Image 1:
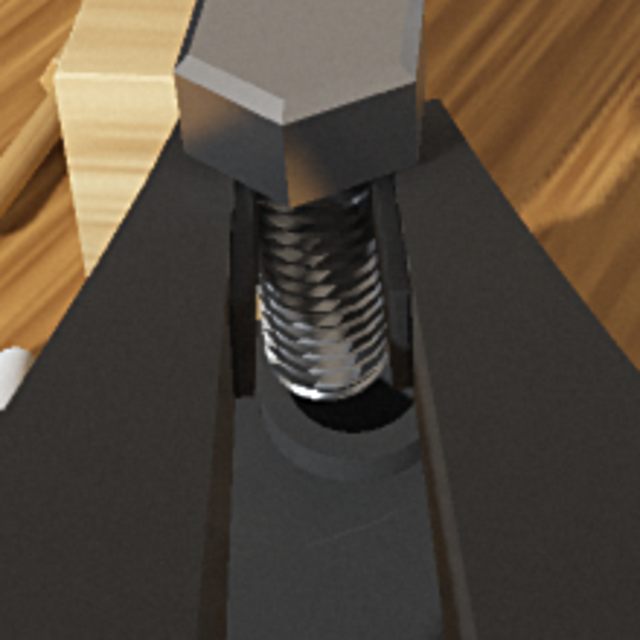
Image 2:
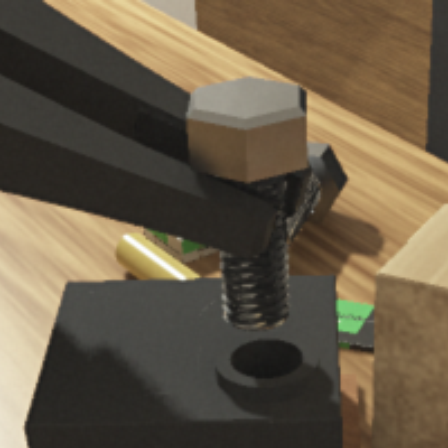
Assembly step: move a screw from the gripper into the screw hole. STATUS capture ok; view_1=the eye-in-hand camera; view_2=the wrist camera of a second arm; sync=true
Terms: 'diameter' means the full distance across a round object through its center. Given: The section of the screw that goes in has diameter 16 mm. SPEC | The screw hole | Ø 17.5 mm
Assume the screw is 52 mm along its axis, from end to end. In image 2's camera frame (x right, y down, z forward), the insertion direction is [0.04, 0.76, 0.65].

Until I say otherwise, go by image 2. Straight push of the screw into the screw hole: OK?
No. Shift the screw 2 mm right and 4 mm toward the camera. Then guide it straight in.
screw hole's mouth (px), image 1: (354, 374)
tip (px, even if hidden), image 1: (328, 349)
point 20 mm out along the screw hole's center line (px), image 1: (351, 265)
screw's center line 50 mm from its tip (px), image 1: (302, 33)
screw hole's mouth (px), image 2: (266, 358)
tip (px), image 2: (256, 315)
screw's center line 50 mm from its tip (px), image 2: (247, 105)
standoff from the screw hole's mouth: 9 mm
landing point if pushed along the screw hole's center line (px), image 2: (258, 349)
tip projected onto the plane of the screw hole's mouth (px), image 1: (330, 398)
